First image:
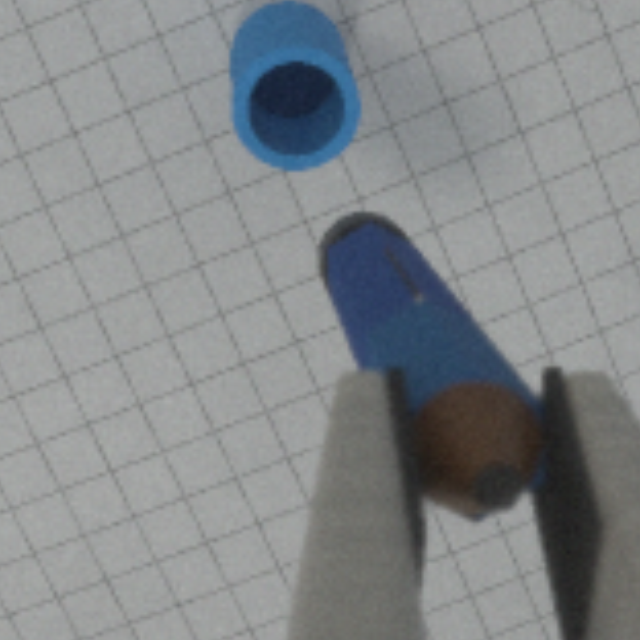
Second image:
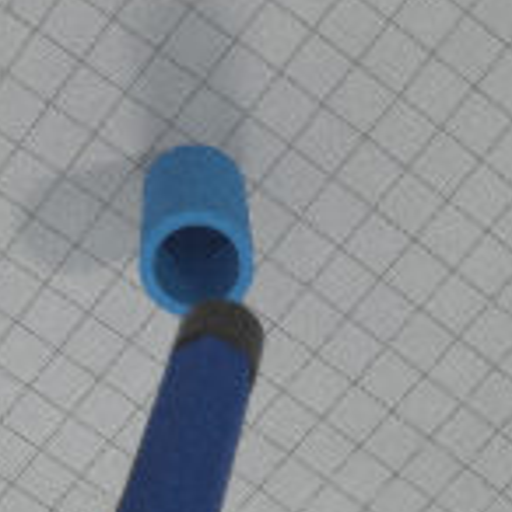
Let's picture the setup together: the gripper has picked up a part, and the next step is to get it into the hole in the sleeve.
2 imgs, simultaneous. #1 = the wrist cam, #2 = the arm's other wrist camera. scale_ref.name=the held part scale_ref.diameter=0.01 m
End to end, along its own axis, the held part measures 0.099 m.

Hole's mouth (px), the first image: [296, 109]
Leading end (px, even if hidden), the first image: [363, 257]
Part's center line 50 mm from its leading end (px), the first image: [413, 342]
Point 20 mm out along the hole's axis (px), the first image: [302, 149]
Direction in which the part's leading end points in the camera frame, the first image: [-0.01, 0.00, 1.00]
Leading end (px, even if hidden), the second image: [222, 333]
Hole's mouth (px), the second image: [196, 265]
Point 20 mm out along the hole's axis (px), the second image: [198, 322]
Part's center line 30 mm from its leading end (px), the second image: [181, 473]
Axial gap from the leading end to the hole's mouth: 41.7 mm
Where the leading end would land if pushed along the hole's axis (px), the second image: [215, 212]
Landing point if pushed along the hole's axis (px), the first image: [340, 155]
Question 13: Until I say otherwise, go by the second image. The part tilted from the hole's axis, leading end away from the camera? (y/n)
No
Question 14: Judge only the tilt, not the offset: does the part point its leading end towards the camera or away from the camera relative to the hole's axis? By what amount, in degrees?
Towards, 4°
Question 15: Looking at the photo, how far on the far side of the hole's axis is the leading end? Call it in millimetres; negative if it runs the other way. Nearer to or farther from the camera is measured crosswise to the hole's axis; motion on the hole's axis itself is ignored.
-7.8
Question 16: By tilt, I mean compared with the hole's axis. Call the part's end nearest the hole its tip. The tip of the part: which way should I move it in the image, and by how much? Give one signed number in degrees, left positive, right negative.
9°
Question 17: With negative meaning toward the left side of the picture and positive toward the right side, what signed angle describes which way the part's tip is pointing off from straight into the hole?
+9°
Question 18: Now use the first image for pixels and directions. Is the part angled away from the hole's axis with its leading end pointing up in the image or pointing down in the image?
Down
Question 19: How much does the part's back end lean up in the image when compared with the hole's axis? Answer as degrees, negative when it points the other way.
10
